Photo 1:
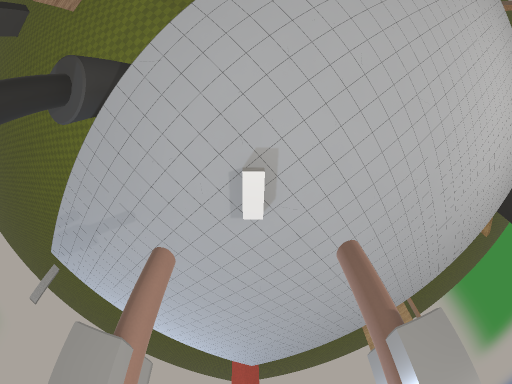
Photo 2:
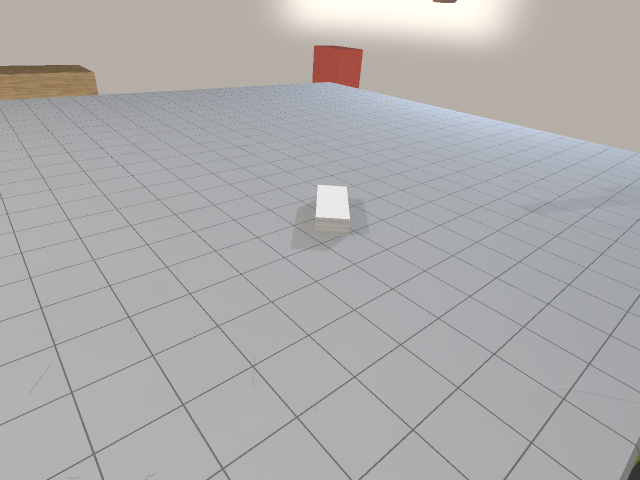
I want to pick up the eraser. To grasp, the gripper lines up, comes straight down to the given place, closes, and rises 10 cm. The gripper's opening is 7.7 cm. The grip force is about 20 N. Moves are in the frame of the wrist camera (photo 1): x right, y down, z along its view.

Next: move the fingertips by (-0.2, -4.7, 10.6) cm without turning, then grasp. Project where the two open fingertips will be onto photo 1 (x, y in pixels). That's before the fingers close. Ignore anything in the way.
(214, 175) and (292, 173)

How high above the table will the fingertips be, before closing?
2.3 cm

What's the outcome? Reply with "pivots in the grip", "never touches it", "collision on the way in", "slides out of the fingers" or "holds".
never touches it
